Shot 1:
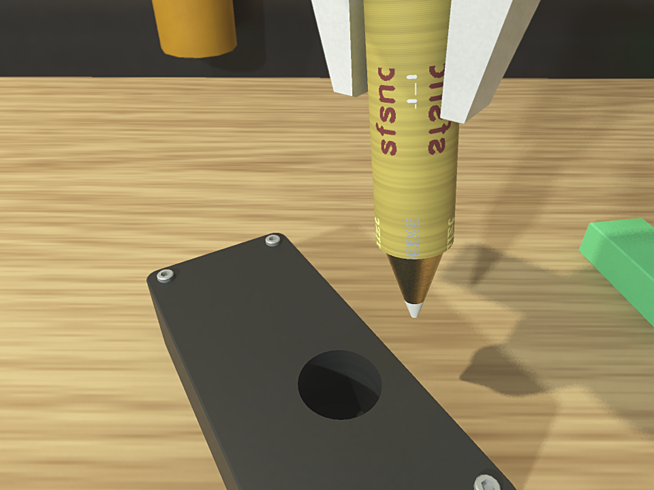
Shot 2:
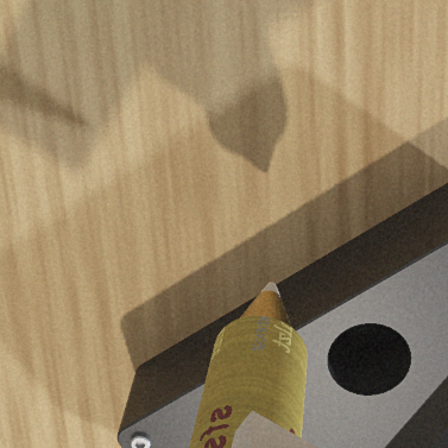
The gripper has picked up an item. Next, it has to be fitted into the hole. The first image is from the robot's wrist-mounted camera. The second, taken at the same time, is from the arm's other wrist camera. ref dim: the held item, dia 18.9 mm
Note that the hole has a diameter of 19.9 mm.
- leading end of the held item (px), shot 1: (414, 315)
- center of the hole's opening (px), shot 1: (339, 382)
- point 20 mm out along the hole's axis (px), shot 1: (341, 322)
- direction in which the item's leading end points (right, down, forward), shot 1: [0.10, 0.85, 0.51]
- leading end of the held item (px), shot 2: (271, 285)
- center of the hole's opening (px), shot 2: (369, 359)
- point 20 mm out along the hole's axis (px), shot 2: (379, 412)
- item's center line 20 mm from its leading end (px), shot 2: (262, 339)
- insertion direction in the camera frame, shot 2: [0.02, -0.33, 0.94]
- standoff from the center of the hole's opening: 0.3 mm
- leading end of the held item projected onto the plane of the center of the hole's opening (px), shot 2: (271, 284)
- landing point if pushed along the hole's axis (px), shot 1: (414, 316)
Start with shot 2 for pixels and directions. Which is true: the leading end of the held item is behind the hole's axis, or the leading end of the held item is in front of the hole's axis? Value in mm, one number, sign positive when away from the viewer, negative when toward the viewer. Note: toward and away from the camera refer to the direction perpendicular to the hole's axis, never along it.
-22.2
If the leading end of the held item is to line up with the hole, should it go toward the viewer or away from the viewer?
away
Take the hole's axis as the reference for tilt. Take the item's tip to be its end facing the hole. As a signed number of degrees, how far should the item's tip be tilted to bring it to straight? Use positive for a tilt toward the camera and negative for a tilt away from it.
-5°
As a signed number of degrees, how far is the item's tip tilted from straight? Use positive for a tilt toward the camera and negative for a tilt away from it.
+5°
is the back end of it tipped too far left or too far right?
left
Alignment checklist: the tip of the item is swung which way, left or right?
right
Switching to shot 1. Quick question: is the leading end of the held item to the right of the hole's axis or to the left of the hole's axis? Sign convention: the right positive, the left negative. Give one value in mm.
17.0
